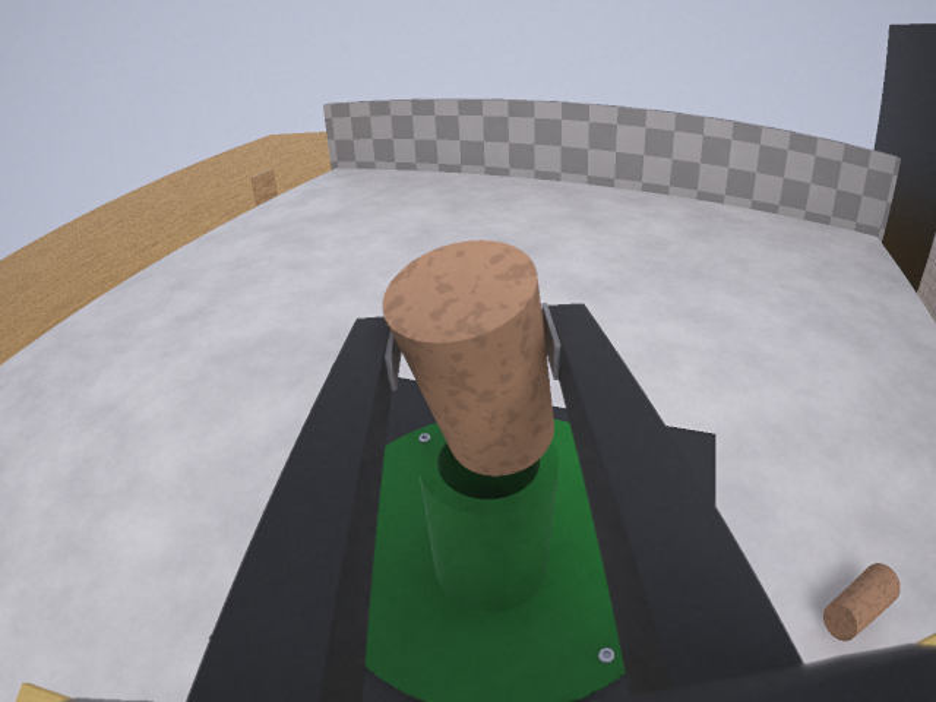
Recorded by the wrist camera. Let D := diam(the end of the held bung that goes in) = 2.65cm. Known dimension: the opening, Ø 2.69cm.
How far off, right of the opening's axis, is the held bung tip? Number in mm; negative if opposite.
3
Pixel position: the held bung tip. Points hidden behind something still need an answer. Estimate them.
(501, 430)
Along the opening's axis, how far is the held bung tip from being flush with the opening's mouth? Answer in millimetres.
16 mm
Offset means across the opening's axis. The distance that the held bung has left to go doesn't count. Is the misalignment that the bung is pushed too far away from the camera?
No
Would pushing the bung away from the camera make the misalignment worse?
No
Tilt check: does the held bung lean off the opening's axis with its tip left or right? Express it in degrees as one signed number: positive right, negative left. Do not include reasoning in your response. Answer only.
9.8
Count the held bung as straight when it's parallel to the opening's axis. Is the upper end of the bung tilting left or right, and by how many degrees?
Left, 9.8 degrees
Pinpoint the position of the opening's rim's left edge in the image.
(437, 460)
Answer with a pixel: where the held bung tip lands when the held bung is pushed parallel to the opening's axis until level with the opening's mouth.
(501, 477)
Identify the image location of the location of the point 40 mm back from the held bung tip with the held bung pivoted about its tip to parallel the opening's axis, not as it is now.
(498, 273)
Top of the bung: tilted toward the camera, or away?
Toward
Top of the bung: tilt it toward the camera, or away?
Away
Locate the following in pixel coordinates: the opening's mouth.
(488, 460)
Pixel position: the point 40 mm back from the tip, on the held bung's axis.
(462, 299)
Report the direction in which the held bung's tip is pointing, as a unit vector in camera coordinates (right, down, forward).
[0.22, 0.69, 0.69]
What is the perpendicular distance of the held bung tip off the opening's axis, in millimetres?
7 mm
